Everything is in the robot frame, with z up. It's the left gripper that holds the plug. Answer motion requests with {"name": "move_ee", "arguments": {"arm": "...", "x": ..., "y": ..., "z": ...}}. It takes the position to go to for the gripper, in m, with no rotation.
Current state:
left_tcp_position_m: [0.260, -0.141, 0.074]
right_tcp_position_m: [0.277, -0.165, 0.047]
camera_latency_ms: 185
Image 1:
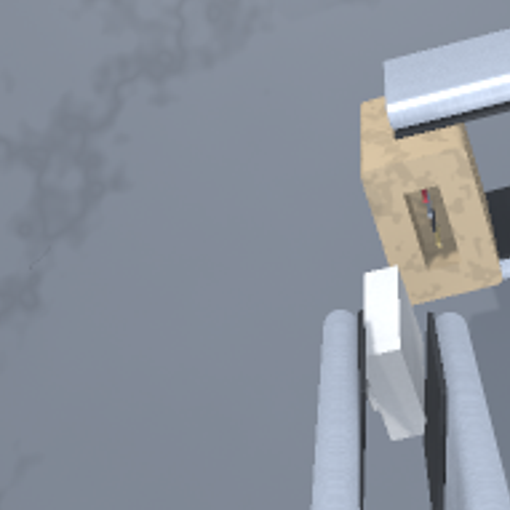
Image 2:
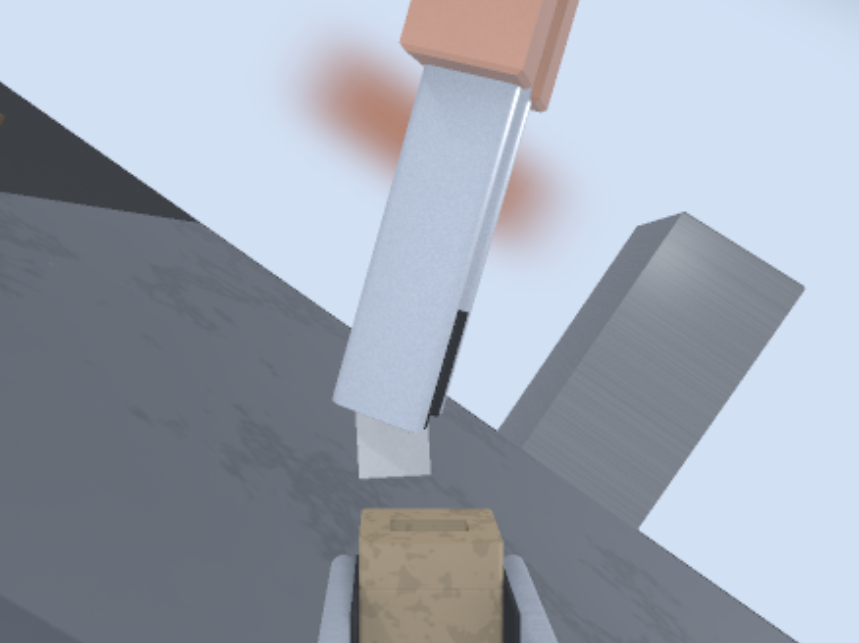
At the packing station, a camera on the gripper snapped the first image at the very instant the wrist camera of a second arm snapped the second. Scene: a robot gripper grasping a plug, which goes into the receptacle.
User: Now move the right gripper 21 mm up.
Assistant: {"name": "move_ee", "arguments": {"arm": "right", "x": 0.277, "y": -0.165, "z": 0.068}}
